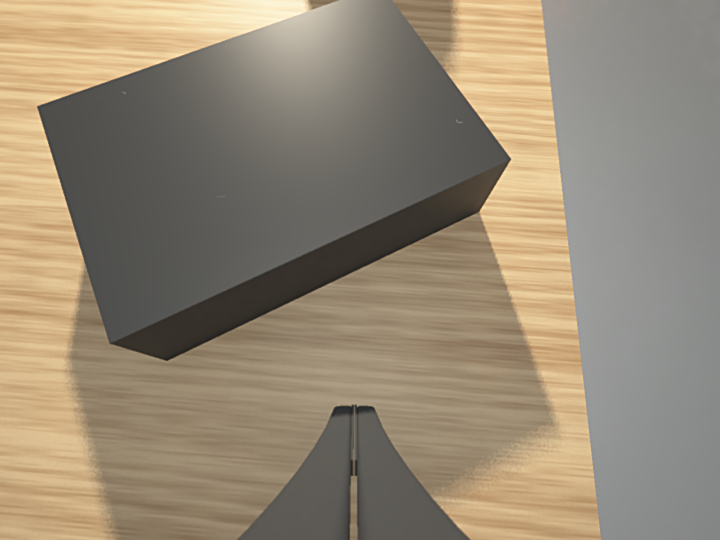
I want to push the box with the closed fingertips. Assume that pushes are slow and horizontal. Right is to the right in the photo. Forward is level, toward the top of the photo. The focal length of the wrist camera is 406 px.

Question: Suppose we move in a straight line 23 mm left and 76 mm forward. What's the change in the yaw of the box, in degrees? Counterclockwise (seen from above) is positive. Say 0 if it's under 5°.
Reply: 0
